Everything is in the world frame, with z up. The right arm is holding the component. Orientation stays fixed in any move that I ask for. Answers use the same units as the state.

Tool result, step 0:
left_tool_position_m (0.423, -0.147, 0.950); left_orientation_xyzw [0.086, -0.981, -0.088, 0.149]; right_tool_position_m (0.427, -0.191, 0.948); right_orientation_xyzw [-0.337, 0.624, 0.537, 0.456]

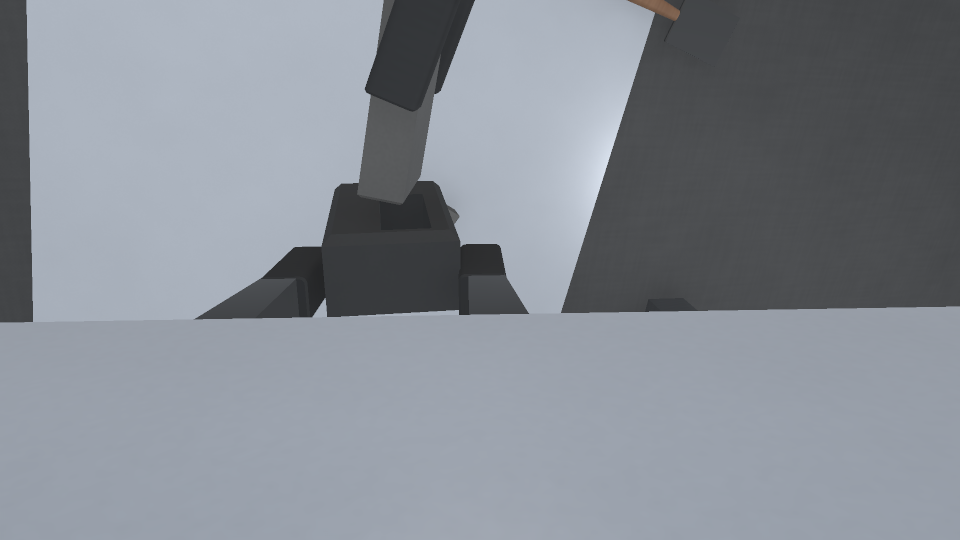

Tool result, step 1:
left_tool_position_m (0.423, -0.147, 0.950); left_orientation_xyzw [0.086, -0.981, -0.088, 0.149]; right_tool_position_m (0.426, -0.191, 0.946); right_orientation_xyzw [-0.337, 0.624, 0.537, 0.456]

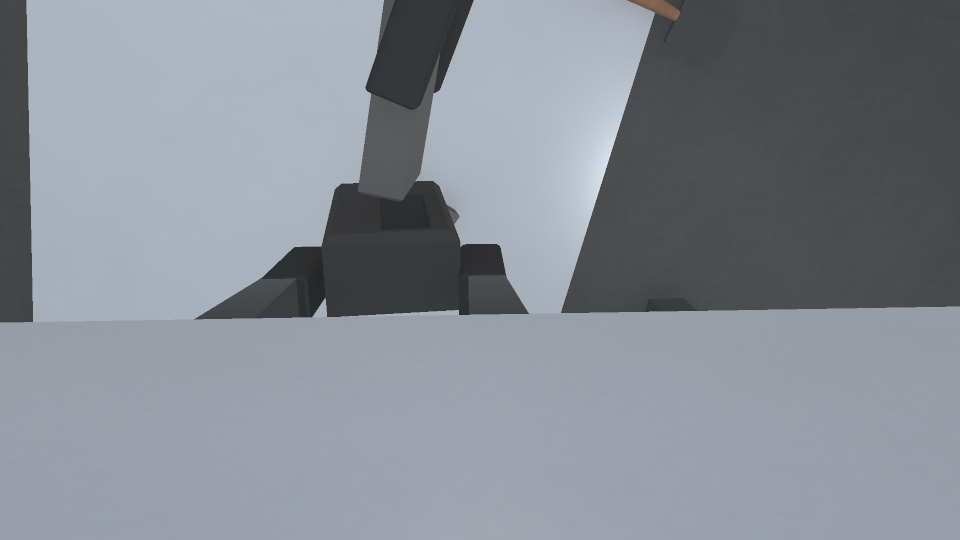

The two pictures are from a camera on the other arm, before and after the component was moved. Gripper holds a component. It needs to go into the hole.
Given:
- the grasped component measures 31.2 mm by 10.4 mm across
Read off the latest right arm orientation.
[-0.337, 0.624, 0.537, 0.456]
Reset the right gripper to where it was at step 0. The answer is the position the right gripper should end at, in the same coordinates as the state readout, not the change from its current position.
(0.427, -0.191, 0.948)
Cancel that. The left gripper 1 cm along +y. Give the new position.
(0.423, -0.137, 0.950)
